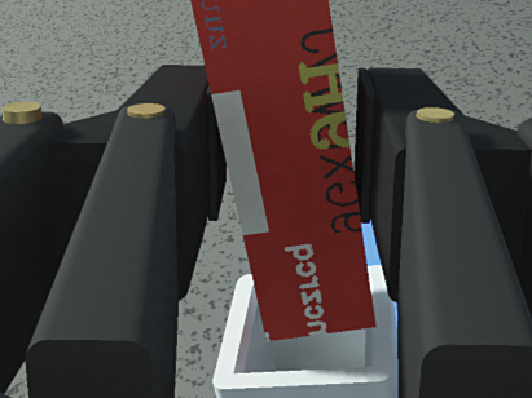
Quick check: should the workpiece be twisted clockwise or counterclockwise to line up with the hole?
clockwise
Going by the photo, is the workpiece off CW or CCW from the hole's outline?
It's off 6° CCW.
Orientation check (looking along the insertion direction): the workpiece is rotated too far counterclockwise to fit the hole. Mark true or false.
True
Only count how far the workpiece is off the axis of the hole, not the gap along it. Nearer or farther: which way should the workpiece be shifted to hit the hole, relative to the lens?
Farther
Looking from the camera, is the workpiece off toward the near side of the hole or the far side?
Near side
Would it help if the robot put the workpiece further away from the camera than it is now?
Yes
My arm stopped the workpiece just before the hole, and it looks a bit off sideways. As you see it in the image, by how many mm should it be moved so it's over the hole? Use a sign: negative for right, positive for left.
+2.9 mm
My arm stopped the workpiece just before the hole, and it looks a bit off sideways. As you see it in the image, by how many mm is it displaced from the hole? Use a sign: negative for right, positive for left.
-2.9 mm
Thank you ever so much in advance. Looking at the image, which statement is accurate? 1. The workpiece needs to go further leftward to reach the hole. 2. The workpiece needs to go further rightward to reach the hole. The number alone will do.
1
